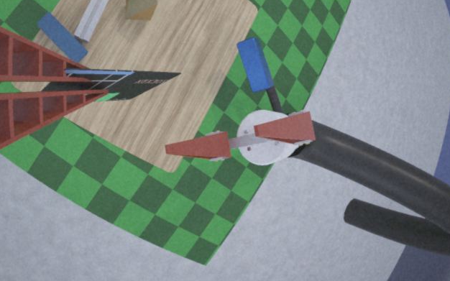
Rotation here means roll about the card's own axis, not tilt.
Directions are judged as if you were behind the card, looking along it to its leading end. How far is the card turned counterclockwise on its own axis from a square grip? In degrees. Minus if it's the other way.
20

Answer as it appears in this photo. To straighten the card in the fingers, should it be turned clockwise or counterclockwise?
Clockwise

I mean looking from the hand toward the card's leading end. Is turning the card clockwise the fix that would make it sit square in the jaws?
Yes
